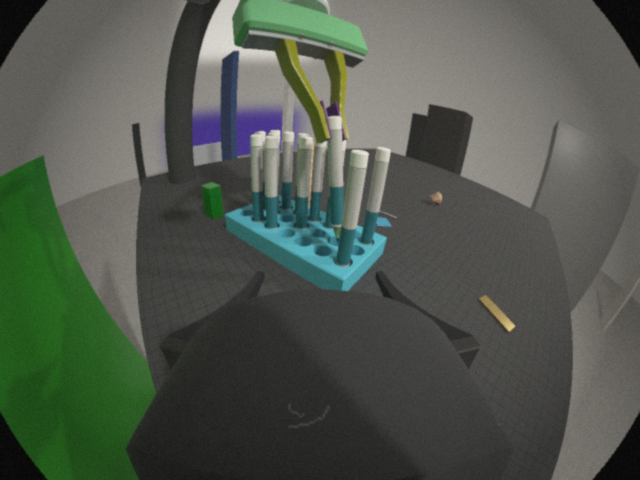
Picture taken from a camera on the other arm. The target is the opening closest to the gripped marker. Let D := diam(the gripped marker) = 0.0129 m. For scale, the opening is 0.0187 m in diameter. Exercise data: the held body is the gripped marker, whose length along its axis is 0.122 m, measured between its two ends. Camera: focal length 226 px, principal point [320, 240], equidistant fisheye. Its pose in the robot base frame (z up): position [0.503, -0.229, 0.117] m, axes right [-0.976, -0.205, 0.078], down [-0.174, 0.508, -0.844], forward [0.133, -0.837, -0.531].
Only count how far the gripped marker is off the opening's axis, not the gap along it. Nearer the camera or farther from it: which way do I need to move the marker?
Farther from it.
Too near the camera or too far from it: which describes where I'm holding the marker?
Too near the camera.
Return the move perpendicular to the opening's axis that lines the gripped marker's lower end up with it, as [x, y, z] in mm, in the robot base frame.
[2.0, -3.5, 0.0]
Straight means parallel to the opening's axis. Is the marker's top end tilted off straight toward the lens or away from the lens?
Away from the lens, 2 degrees.
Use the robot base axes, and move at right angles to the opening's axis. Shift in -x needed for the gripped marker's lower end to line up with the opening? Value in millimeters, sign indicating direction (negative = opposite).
-2.0
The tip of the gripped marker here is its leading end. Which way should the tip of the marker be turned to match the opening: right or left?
Left
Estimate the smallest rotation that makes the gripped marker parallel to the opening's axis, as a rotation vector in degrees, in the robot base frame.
[-2, -8, 0]
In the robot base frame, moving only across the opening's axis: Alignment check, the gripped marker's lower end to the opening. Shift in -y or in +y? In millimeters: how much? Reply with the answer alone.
-y, 3.5 mm
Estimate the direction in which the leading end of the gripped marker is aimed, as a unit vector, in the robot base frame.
[-0.14, 0.03, -0.99]
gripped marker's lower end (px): [337, 241]
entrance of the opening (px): [336, 241]
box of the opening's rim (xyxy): [327, 236, 344, 246]
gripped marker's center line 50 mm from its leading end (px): [336, 194]
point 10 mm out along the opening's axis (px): [337, 232]
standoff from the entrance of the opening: 2.0 mm
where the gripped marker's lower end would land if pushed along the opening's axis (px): [337, 243]
